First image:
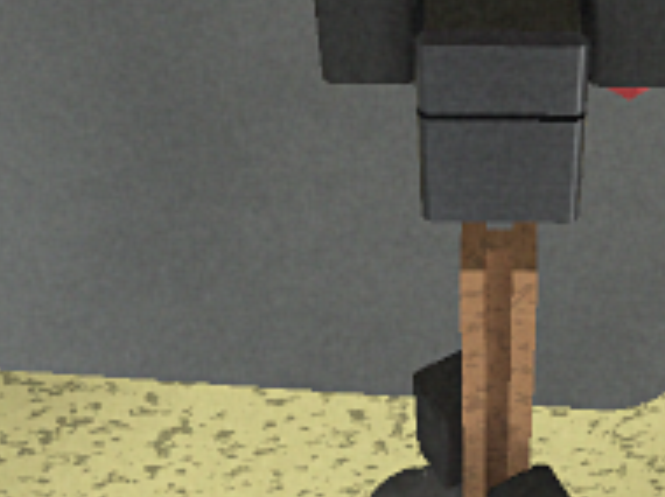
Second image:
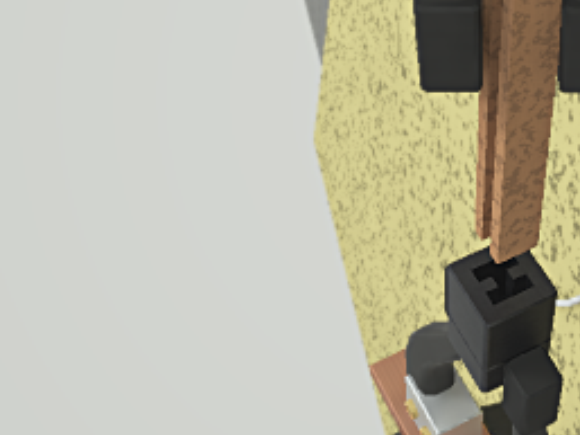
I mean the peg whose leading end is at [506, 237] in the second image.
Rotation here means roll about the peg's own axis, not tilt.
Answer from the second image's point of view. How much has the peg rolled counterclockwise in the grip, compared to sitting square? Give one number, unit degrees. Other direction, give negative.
31
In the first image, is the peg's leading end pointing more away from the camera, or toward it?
toward
